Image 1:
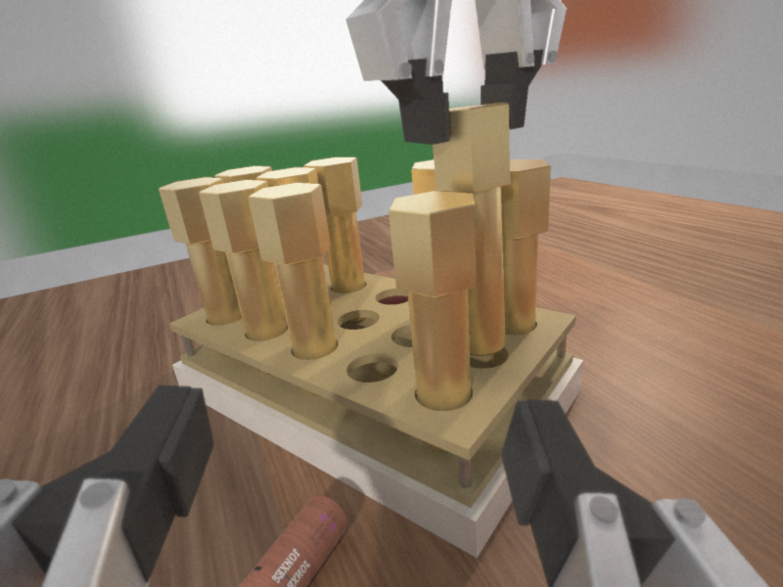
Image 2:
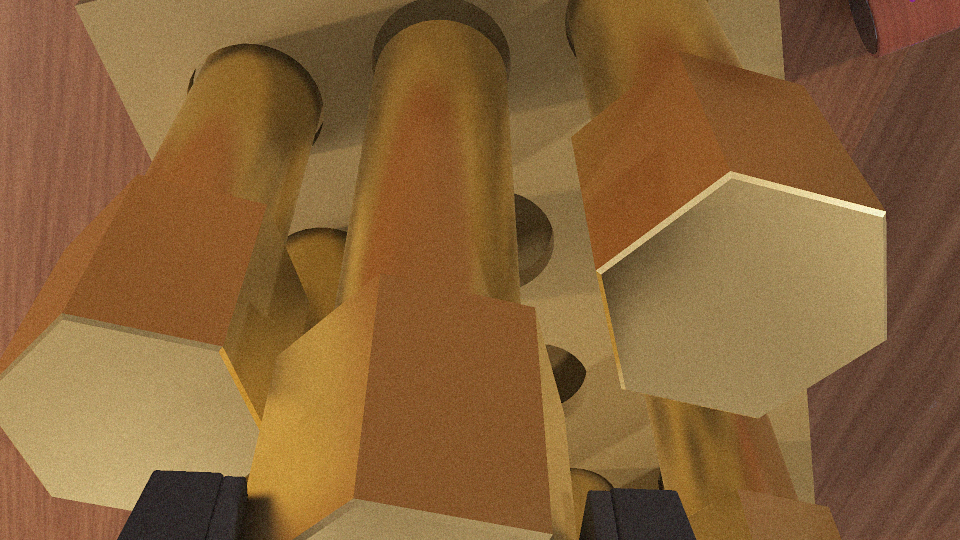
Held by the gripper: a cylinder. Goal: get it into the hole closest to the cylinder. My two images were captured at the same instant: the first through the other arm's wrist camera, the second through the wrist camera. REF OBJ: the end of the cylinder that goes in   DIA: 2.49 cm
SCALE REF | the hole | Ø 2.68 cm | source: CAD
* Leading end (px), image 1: (480, 345)
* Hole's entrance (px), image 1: (482, 354)
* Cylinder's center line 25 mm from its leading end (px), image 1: (478, 301)
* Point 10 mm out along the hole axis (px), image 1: (481, 337)
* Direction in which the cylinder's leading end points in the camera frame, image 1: [0.12, 0.92, 0.37]
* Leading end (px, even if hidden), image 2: (441, 77)
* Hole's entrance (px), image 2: (441, 64)
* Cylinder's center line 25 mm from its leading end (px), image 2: (437, 145)
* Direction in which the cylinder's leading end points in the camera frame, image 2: [-0.01, -0.61, 0.79]
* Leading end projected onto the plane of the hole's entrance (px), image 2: (441, 67)
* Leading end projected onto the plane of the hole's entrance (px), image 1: (481, 353)
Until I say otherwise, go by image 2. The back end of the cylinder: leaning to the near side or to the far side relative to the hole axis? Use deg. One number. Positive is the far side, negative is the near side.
2
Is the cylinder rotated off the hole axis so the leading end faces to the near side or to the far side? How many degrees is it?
2° to the near side
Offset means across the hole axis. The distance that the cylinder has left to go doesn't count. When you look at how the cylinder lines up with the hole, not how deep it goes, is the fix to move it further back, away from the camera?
No
